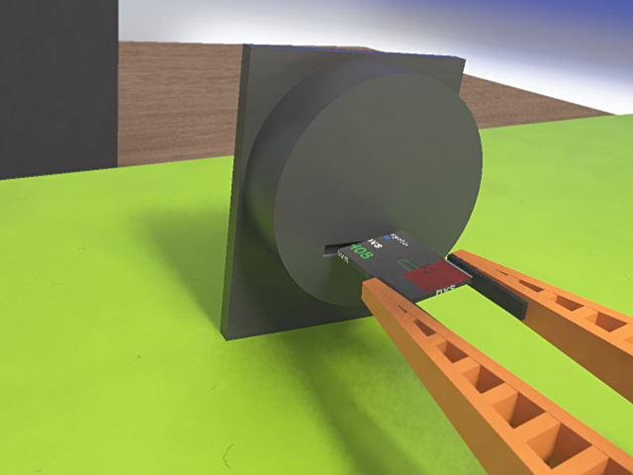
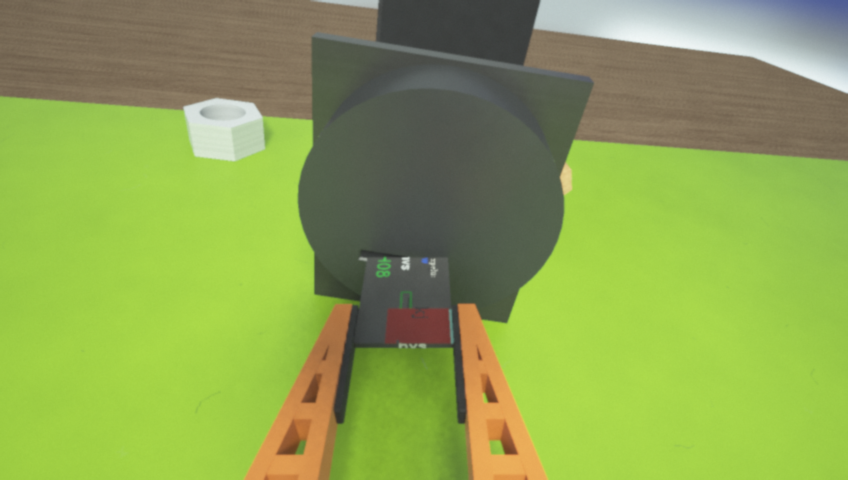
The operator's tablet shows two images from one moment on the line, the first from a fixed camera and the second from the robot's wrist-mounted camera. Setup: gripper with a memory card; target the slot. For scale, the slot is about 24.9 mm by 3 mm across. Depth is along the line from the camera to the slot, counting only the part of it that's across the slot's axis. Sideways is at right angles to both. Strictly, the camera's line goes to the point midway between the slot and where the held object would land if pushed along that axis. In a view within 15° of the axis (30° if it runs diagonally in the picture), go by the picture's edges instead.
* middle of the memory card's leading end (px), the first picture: (370, 242)

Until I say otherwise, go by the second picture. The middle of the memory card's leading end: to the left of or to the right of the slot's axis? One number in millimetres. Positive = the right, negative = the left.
2.1

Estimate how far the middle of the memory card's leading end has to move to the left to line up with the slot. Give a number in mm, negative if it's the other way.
2.1
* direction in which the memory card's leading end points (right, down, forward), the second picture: [0.00, -0.60, 0.80]

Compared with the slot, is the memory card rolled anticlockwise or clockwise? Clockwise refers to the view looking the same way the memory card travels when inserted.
anticlockwise

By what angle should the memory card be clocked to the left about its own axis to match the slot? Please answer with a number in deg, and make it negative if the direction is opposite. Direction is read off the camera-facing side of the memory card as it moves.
-8
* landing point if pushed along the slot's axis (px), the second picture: (408, 256)
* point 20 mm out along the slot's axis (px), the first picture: (396, 276)
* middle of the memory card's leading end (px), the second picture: (407, 259)
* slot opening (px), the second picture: (400, 260)

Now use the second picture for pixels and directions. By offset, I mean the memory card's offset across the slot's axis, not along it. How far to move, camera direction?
2.3 mm away from the camera.

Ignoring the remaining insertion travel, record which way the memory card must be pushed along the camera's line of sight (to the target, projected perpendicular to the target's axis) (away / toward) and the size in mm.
Away, 2.3 mm
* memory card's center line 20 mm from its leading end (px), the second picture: (405, 309)
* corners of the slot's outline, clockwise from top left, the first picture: (326, 246), (393, 239), (392, 247), (324, 255)
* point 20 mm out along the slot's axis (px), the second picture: (392, 307)
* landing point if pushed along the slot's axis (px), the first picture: (367, 239)
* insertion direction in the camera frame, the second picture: [0.07, -0.58, 0.81]
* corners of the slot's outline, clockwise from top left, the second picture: (360, 250), (441, 263), (439, 270), (359, 258)

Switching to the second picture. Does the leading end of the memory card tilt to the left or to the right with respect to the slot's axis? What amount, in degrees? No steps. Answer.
4° left
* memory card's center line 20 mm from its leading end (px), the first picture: (411, 271)
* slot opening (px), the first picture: (360, 247)
